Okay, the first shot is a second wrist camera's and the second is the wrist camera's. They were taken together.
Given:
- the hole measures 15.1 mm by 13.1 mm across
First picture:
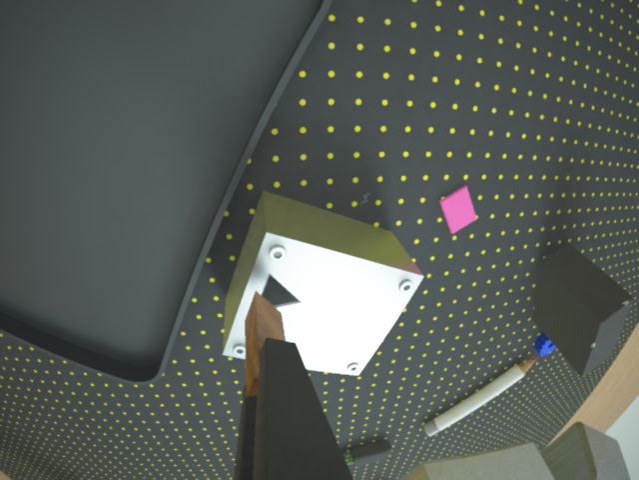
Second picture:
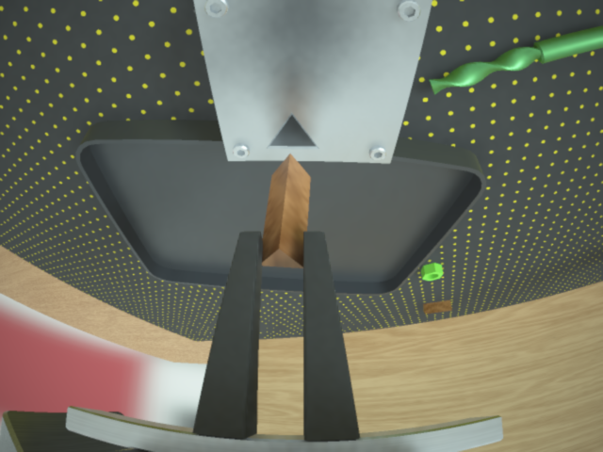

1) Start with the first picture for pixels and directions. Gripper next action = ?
Tilt the gripped insert's rear end 3° away from the camera, pivoting on its leading end. Move the gripped insert 5.1 mm right and 2.4 mm away from the camera. Then slide it straight in.
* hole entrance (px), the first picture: (275, 296)
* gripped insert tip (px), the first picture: (260, 308)
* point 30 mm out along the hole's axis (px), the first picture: (283, 364)
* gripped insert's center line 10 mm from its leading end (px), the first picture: (262, 328)
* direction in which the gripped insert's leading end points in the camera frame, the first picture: [-0.18, -0.44, 0.88]
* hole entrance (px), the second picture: (292, 137)
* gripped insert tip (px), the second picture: (290, 168)
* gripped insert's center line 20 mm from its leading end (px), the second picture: (284, 223)
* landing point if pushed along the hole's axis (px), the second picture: (291, 150)
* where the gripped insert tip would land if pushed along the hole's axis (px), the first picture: (259, 292)
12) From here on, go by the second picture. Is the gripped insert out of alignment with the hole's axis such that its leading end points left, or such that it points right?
right
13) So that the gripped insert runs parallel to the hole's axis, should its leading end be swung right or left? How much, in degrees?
left, 3°
